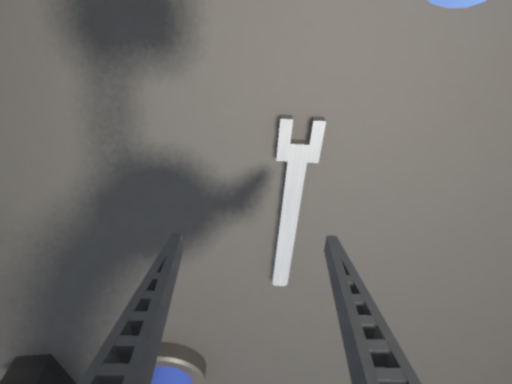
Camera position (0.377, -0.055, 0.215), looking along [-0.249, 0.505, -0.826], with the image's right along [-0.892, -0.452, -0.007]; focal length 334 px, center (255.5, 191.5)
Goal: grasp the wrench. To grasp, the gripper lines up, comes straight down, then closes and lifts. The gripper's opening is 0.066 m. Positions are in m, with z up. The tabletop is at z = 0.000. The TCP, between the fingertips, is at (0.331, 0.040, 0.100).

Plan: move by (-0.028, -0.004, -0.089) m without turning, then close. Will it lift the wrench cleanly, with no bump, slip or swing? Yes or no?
No

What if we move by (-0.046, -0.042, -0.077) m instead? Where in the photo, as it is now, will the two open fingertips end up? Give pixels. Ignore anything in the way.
(298, 136) and (404, 138)

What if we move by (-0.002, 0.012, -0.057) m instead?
(196, 192) and (302, 194)

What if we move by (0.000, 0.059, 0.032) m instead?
(127, 368) and (267, 370)

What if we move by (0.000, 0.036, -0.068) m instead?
(183, 207) and (279, 209)

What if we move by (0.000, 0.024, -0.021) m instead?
(175, 243) and (295, 245)

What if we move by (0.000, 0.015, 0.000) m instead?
(172, 261) and (308, 263)

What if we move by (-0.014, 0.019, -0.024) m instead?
(202, 241) and (320, 243)

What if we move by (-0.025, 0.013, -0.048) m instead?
(228, 215) and (334, 217)
